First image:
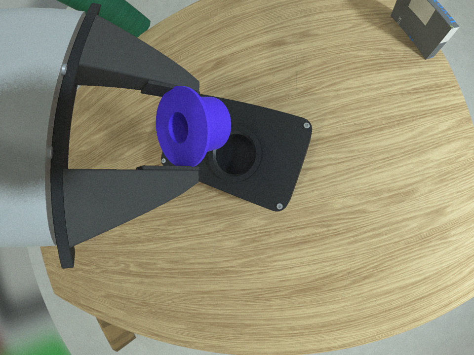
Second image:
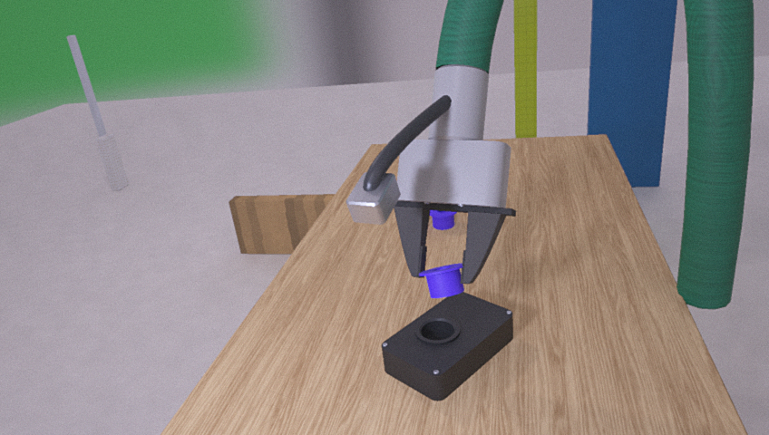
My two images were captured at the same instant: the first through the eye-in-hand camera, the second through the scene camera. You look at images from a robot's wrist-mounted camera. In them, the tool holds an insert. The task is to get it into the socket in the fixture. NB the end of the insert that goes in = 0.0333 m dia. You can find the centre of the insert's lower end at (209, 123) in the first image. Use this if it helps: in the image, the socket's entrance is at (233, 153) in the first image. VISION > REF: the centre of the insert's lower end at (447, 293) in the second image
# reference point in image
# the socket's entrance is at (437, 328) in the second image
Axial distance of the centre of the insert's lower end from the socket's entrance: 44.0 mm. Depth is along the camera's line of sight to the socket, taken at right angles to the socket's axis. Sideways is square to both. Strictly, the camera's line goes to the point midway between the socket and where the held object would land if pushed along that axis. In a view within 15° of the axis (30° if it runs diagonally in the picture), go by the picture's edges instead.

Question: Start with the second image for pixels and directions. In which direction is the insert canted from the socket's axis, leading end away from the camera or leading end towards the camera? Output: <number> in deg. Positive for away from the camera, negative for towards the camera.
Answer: -24
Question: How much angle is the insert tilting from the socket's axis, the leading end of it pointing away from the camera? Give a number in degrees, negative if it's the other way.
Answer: -24
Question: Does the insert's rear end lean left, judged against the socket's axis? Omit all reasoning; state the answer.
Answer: yes
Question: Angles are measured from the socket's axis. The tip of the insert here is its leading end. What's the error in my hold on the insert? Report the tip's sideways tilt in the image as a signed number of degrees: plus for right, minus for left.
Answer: 8°
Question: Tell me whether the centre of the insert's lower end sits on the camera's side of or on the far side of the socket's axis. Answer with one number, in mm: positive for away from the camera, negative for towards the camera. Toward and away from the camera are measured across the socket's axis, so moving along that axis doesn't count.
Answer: -5
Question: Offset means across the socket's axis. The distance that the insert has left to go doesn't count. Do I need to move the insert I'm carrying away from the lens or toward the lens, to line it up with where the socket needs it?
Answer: I need to move it away from the lens.
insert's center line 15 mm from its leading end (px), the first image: (191, 125)
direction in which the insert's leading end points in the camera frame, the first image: [0.58, -0.28, 0.76]
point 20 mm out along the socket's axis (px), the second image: (436, 312)
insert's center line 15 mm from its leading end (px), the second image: (444, 278)
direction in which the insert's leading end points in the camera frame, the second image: [0.22, 0.98, -0.01]
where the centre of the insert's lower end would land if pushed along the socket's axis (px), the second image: (450, 331)
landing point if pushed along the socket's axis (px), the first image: (233, 137)
